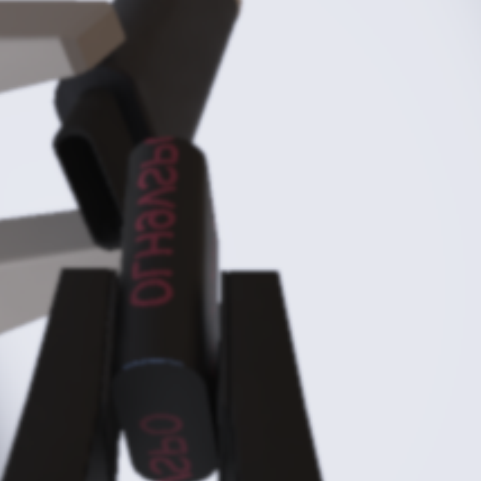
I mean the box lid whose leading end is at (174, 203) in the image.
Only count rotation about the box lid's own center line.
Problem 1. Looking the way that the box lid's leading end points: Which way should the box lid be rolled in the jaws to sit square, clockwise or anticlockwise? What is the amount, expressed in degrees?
clockwise, 7°
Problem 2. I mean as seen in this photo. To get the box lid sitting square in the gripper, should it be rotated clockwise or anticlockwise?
clockwise
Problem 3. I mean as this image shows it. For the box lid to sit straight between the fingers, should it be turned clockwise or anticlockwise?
clockwise
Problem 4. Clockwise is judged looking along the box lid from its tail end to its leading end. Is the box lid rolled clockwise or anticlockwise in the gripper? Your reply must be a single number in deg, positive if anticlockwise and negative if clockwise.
7
